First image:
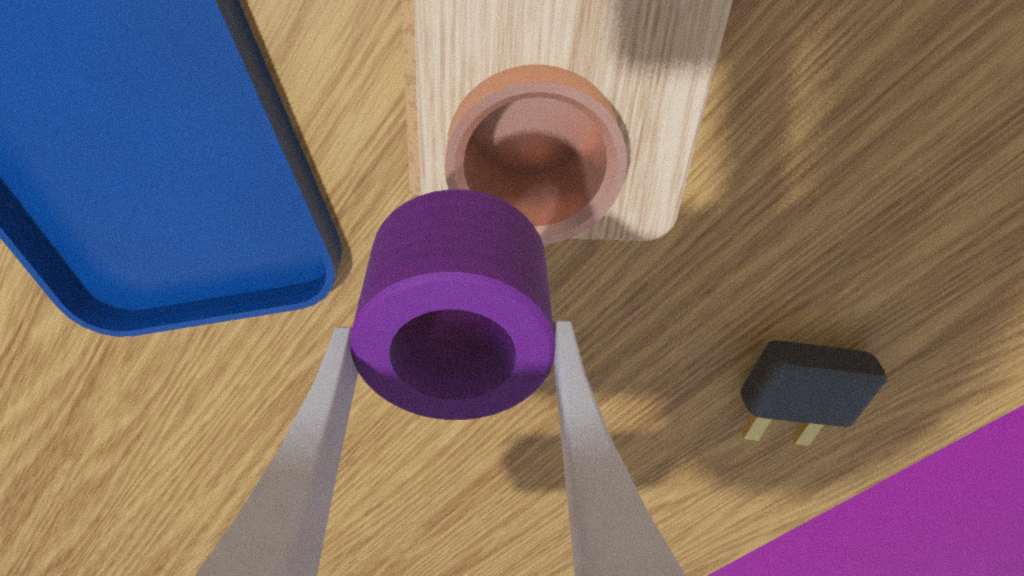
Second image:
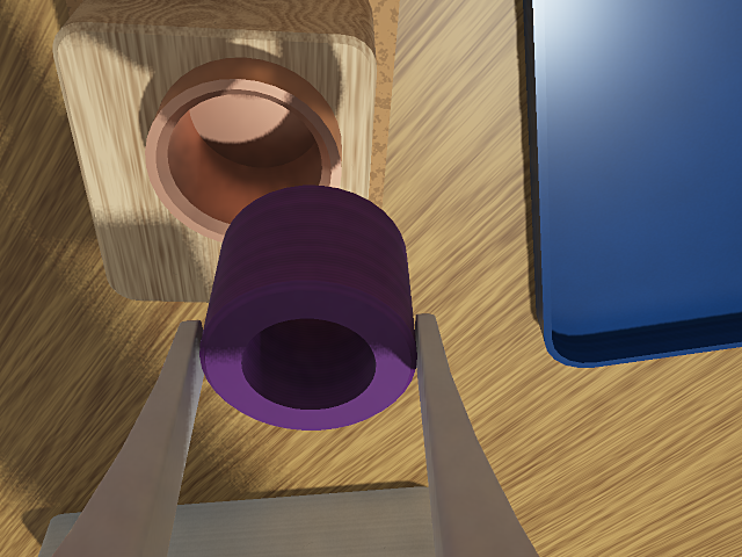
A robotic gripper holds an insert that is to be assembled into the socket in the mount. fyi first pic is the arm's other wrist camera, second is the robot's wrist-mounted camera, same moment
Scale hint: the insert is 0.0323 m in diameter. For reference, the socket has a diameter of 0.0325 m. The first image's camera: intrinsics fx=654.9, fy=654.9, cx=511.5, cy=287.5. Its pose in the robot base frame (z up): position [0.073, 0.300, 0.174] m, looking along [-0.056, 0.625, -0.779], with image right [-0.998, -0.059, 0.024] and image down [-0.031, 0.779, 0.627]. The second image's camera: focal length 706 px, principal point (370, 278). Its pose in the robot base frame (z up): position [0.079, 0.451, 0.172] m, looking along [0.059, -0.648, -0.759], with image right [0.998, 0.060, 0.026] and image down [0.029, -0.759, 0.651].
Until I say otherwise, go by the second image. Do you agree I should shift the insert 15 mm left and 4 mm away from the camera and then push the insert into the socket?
Yes. It's already straight, so go ahead.
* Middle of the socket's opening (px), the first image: (535, 170)
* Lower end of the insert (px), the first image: (459, 265)
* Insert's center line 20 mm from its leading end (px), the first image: (454, 339)
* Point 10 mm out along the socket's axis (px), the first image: (538, 193)
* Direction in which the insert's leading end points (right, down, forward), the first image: [-0.02, -0.63, 0.78]
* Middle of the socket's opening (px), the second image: (244, 170)
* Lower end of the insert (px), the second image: (314, 263)
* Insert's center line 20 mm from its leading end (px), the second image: (310, 346)
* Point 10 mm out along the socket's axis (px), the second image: (239, 197)
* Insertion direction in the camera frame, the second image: [-0.03, -0.65, 0.76]
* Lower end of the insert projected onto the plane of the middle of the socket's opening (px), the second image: (320, 163)
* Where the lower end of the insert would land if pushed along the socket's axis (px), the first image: (464, 177)

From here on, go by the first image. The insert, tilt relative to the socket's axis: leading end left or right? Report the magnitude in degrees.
0 degrees
